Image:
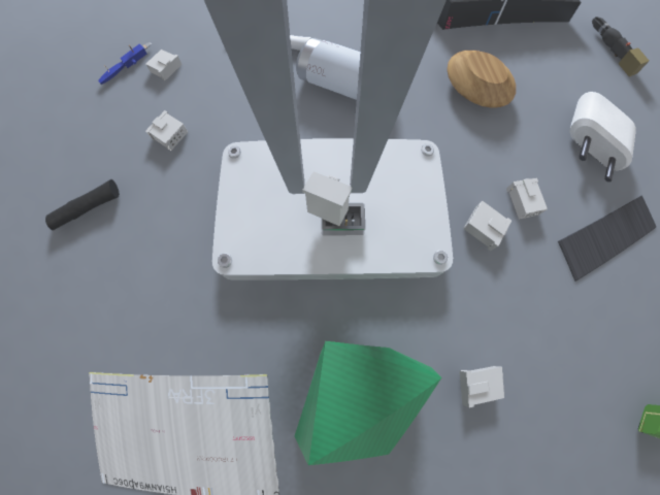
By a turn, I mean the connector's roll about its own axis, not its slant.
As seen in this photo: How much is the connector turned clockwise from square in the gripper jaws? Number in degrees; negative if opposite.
+26
